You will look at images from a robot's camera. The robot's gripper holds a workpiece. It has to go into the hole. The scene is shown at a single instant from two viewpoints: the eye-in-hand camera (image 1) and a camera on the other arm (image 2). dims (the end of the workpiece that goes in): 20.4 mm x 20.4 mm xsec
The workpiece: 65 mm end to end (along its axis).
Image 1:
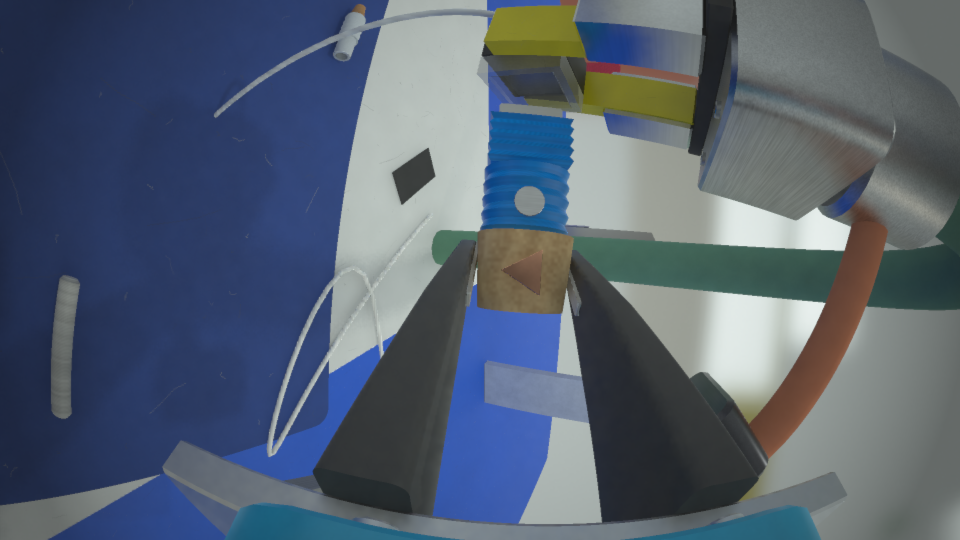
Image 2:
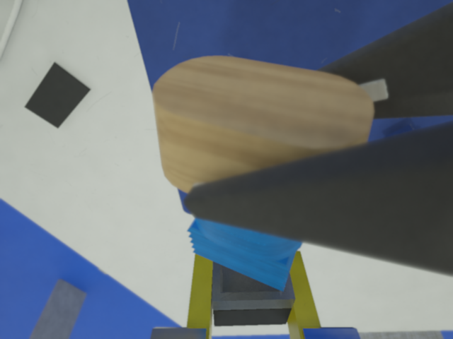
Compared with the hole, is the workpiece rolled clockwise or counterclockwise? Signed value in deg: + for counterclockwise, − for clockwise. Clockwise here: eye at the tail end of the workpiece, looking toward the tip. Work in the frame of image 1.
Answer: -27
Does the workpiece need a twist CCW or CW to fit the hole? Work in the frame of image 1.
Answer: It needs a 27° twist CCW.
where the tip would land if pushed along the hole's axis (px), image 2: x=247, y=262
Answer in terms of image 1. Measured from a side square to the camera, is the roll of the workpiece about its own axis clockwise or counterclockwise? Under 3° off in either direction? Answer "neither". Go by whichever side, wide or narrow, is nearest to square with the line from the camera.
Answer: clockwise
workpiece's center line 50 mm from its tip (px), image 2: x=253, y=147
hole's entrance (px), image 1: x=532, y=92
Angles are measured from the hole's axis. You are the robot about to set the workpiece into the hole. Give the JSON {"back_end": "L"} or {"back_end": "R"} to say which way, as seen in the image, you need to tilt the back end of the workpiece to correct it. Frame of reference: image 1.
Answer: {"back_end": "L"}
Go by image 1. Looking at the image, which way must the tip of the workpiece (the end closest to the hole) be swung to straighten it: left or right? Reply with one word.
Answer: right
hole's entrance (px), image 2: x=250, y=262
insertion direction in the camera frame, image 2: [0.00, 0.76, 0.65]
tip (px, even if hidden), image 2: x=249, y=247
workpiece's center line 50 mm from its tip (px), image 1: x=520, y=261
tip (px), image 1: x=528, y=118
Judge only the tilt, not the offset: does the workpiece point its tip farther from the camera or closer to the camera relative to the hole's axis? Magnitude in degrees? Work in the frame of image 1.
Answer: 0°
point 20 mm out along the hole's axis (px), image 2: x=253, y=231
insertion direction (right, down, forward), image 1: [0.19, -0.98, 0.02]
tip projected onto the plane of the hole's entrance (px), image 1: x=532, y=93
